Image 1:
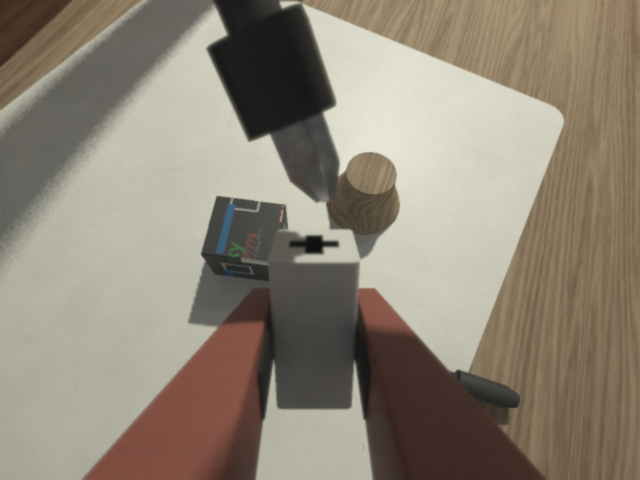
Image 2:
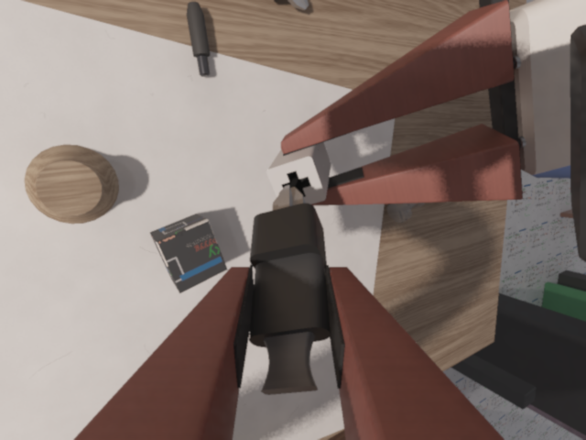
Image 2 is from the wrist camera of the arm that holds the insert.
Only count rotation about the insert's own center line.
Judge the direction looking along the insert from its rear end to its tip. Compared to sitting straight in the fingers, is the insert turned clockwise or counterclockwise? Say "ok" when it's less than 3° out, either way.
Counterclockwise

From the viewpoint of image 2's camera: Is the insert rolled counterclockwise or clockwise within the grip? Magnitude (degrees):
Counterclockwise, 19°

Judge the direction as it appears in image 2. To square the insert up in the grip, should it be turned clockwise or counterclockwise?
Clockwise

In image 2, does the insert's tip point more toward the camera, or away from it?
Away

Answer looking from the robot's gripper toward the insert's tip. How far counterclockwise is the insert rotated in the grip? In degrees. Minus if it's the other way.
19
